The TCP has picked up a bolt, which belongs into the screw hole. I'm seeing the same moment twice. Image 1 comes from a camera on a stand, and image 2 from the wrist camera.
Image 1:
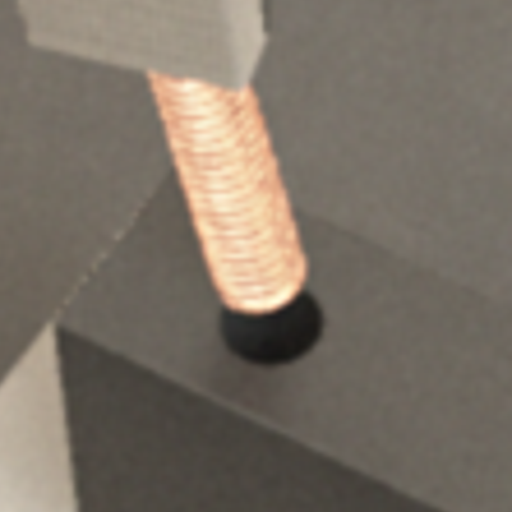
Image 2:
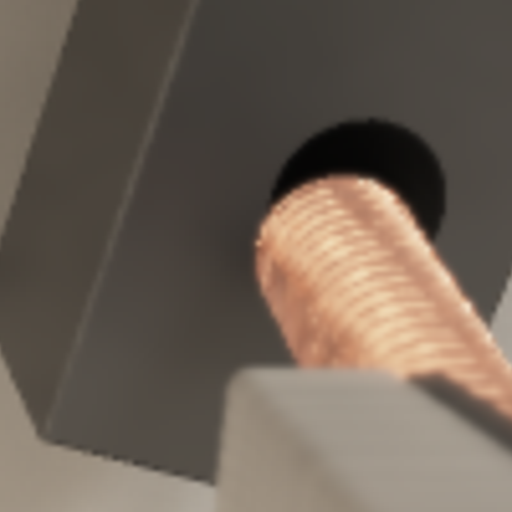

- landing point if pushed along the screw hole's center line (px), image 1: (262, 301)
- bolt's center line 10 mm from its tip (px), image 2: (365, 304)
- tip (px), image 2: (331, 245)
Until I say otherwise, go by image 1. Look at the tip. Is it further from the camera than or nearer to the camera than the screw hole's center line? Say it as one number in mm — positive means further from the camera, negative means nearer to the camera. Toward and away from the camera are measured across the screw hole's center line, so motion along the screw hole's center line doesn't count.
3
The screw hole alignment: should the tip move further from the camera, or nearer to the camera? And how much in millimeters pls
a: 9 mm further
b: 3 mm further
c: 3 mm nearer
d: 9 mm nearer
c
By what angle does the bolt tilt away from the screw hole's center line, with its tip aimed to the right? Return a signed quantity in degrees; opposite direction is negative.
9
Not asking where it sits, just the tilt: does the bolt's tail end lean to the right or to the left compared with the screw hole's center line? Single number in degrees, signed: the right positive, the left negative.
-9
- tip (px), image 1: (261, 278)
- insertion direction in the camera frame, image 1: [-0.01, 0.62, 0.78]
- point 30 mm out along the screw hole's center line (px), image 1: (261, 152)
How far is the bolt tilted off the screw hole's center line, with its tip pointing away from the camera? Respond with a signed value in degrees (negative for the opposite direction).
-4
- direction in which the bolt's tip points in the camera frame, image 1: [0.15, 0.66, 0.74]
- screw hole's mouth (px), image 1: (271, 322)
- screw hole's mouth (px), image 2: (356, 206)
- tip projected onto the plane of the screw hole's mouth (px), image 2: (315, 233)
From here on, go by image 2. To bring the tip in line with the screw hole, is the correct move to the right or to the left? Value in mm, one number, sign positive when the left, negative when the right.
-2
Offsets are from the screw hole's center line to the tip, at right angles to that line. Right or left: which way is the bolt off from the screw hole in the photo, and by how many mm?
Left, 2 mm
